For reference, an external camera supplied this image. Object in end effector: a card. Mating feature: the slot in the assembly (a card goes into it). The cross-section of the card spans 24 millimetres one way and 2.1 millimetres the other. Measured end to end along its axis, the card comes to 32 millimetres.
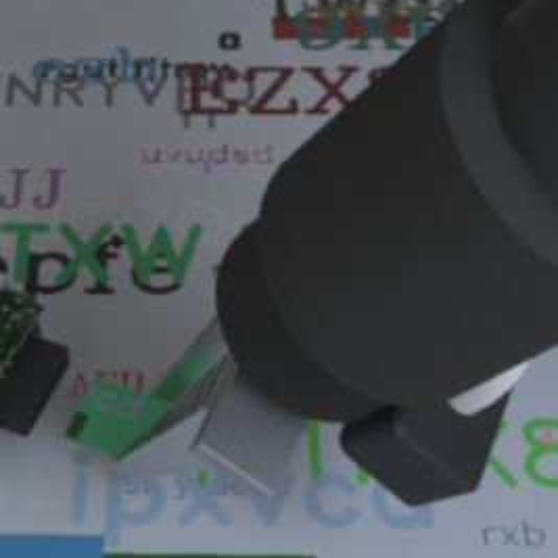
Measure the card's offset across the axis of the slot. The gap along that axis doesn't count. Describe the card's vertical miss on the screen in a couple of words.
Too far down
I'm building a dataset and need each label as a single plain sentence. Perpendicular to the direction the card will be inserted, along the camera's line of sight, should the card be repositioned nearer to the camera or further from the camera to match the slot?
It should be repositioned nearer to the camera.
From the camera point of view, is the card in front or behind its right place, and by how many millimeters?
Behind, 5.8 mm
